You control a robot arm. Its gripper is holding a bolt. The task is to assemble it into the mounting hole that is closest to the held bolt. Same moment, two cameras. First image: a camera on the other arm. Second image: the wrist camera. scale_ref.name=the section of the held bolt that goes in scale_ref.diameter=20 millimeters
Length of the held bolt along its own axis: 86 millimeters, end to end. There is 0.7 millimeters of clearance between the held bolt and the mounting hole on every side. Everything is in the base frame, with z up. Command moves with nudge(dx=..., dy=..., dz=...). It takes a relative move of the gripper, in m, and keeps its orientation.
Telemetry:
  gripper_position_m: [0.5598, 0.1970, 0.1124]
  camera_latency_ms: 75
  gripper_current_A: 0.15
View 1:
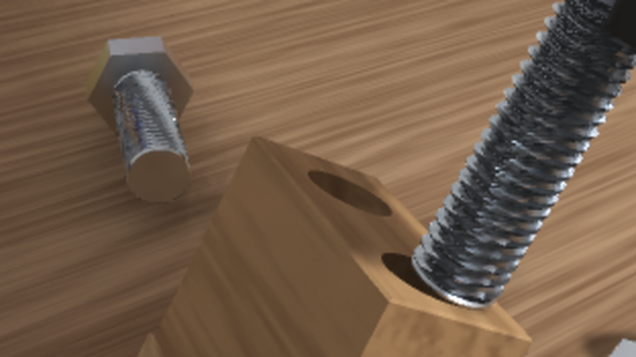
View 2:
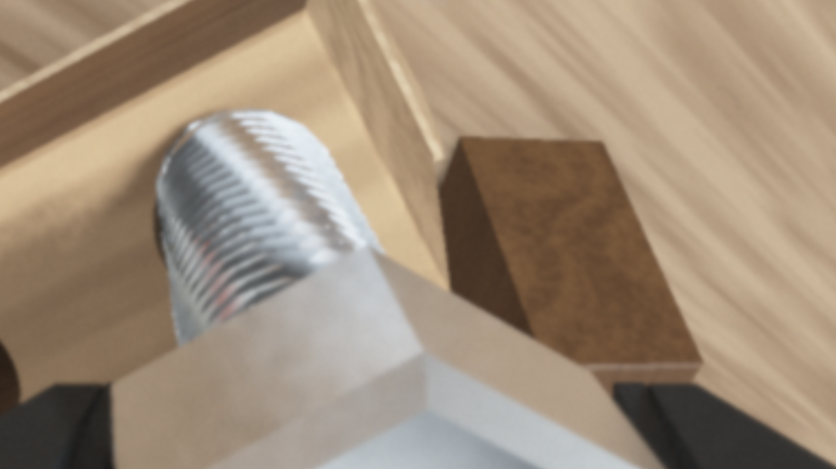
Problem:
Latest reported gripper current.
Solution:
0.15 A
